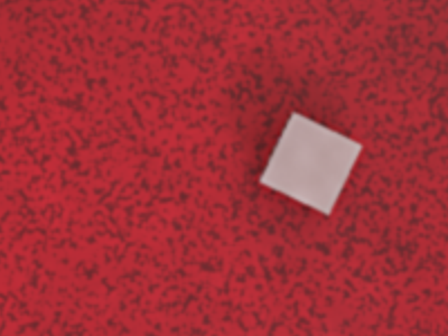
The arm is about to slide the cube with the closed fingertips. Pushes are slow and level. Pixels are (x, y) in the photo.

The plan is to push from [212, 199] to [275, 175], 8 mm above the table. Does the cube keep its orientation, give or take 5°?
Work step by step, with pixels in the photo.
In the photo, it goes mostly right.
The center of mass is at [308, 163].
The push's line passes through the center of mass.
Pushing right, through the center of mass, slides it with almost no turn.
Answer: Yes.
